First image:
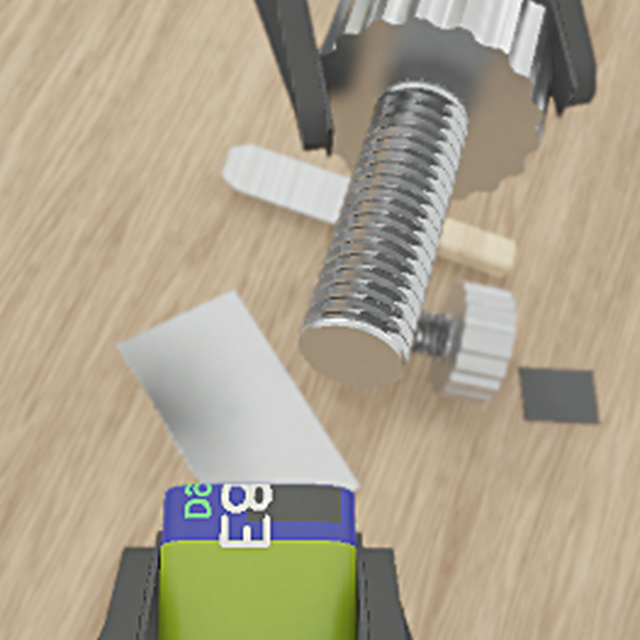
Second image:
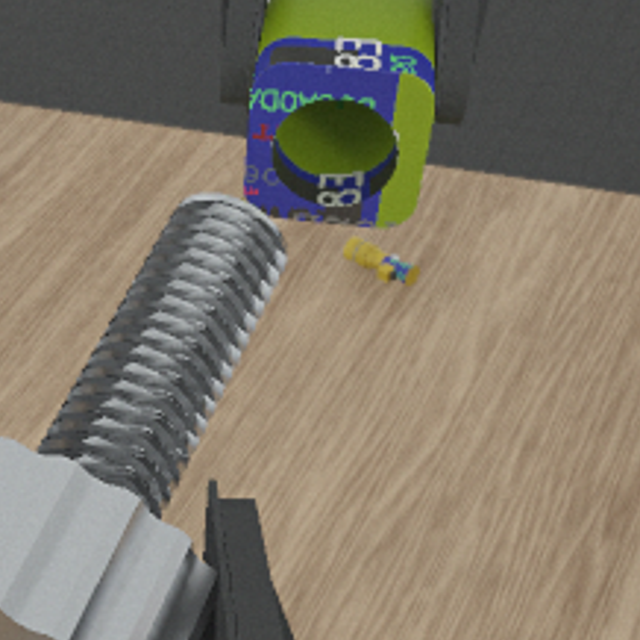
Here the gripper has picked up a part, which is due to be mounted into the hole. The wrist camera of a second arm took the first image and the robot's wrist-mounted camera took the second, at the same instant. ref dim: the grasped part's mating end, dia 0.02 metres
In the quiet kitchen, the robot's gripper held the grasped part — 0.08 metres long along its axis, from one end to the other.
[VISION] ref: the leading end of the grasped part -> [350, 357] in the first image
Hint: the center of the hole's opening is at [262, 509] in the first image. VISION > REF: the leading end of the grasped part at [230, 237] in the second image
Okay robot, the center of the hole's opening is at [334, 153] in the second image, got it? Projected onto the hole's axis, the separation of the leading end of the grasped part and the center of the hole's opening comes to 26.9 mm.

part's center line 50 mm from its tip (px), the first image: [411, 151]
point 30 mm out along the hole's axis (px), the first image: [265, 341]
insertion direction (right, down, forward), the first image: [-0.01, 0.94, -0.34]
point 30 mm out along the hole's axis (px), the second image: [324, 260]
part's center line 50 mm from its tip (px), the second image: [94, 493]
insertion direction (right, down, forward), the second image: [0.18, -0.63, 0.75]
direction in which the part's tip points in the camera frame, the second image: [0.42, -0.72, 0.55]
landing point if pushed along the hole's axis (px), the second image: [247, 144]
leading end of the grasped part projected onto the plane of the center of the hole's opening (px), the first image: [352, 509]

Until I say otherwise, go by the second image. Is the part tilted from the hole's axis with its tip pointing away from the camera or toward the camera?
toward

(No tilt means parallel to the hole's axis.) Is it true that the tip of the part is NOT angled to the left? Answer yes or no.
yes

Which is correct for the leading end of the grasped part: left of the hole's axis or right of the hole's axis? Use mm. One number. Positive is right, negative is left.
-15

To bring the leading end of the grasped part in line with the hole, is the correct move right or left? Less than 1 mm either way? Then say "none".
right

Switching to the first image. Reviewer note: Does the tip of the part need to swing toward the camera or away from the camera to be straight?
The tip needs to swing 12° away from the camera.

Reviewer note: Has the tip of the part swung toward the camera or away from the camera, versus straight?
The tip has swung 12° toward the camera.
